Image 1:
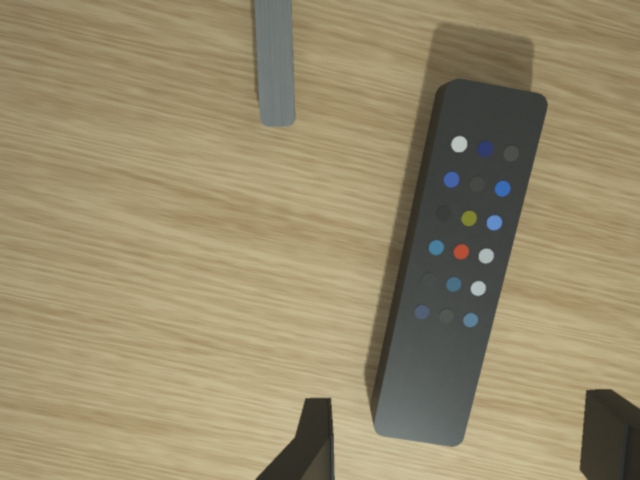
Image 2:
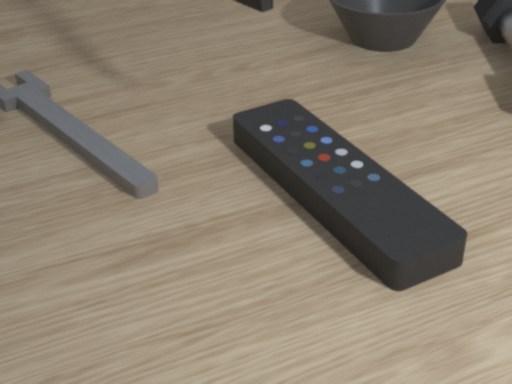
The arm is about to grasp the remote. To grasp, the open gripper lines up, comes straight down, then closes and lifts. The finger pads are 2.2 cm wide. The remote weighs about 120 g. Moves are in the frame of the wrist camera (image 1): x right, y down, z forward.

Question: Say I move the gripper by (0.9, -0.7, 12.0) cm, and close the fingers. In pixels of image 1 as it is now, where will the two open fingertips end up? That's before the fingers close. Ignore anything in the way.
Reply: (344, 324) and (471, 321)

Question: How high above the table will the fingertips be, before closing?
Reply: 1.5 cm

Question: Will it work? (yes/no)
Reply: no

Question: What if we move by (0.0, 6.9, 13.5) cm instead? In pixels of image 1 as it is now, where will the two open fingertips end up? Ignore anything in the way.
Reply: (325, 467) and (445, 464)

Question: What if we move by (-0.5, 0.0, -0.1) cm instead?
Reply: (311, 439) and (563, 431)

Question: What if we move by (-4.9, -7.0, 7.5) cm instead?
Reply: (204, 187) and (359, 183)

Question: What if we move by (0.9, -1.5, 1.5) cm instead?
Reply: (362, 362) and (584, 355)
